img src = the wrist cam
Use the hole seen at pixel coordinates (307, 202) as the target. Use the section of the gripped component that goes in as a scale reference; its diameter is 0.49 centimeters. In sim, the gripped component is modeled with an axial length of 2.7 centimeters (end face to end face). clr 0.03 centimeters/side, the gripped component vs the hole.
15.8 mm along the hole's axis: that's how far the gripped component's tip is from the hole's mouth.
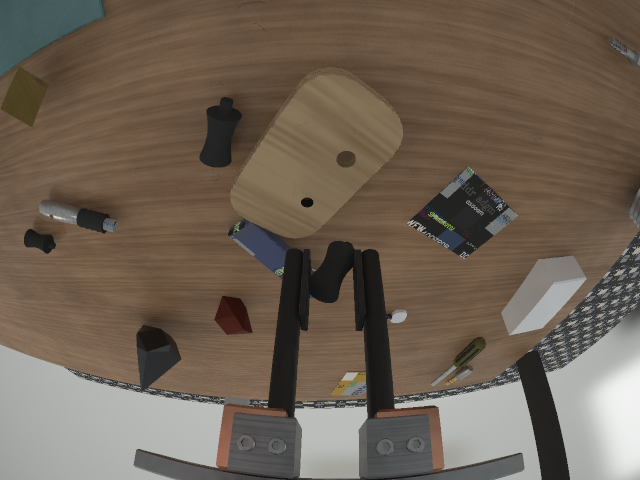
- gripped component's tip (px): [348, 246]
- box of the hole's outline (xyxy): [300, 197, 313, 207]
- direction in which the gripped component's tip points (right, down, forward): [0.43, -0.59, 0.68]
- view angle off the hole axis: 38.7°
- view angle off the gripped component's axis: 45.1°
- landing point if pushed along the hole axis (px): [345, 220]
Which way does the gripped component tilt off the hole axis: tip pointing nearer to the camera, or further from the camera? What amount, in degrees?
6.5° further
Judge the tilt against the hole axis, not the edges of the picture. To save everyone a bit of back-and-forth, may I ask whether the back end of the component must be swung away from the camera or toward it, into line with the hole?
Away
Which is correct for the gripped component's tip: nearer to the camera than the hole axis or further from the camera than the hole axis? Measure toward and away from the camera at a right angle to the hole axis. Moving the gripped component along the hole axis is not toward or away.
further
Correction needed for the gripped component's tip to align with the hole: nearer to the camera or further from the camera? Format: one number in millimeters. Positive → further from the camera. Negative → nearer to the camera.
-12.0
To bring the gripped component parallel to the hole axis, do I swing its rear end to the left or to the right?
right
